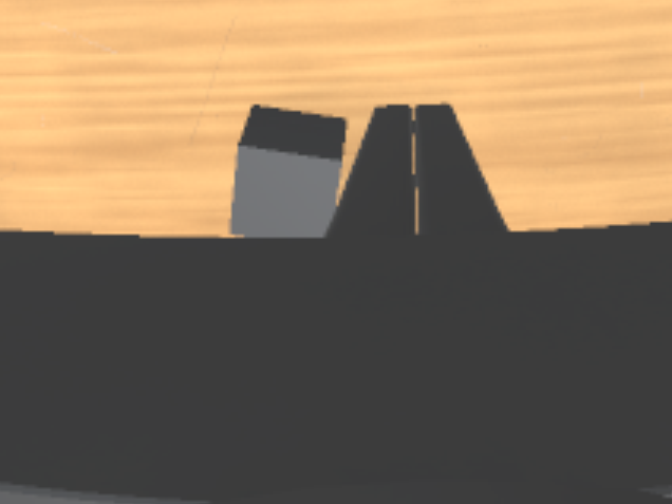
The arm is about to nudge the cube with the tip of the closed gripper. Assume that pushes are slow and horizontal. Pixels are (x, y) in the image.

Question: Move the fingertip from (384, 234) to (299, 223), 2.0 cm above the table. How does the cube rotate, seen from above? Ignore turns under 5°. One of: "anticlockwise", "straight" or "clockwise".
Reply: clockwise

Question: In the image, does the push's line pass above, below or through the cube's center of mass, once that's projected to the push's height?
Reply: Below it

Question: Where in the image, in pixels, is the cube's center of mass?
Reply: (289, 175)

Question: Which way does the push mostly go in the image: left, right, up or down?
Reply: left
